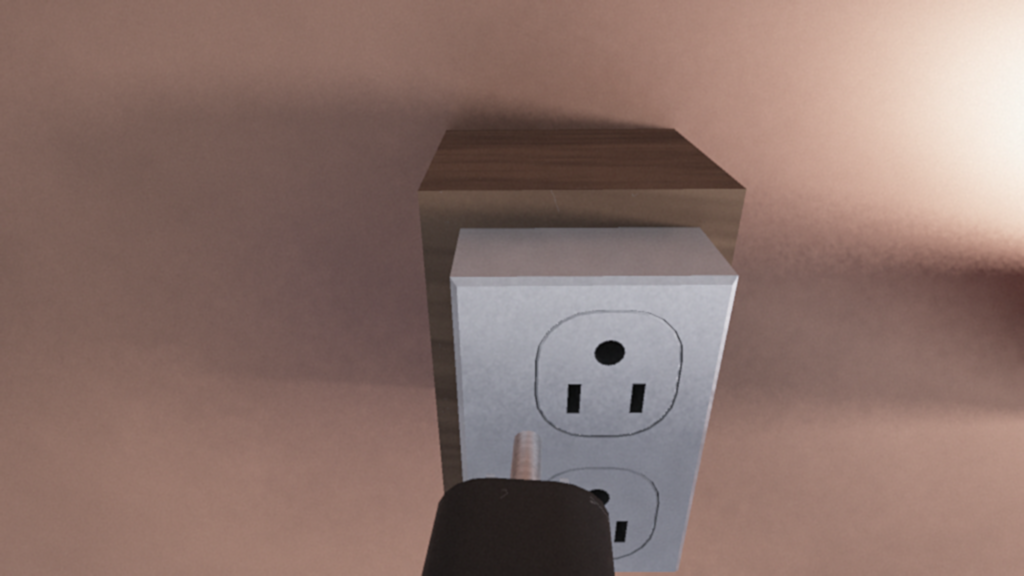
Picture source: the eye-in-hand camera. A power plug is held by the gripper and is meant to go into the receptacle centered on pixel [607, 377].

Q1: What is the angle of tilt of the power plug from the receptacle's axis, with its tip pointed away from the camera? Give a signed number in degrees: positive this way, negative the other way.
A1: +1

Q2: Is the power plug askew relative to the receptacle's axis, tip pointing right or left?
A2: Right

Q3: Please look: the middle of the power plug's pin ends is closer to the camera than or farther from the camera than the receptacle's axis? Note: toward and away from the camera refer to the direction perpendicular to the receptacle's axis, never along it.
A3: Farther

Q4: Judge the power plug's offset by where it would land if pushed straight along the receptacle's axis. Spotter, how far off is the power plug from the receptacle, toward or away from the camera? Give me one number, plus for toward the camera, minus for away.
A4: -2.6 mm

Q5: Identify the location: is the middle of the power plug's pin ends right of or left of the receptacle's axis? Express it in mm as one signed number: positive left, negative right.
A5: +16.6

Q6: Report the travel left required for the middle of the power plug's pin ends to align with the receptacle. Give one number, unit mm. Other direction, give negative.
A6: -16.6

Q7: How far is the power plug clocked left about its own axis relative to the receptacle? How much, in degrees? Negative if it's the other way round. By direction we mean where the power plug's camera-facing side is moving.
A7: 0
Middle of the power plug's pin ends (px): (527, 465)
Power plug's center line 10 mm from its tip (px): (524, 513)
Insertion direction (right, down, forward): [0.00, -0.46, 0.89]
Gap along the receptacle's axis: 17.7 mm
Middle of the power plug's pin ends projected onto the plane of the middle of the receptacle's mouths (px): (525, 398)
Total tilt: 4°
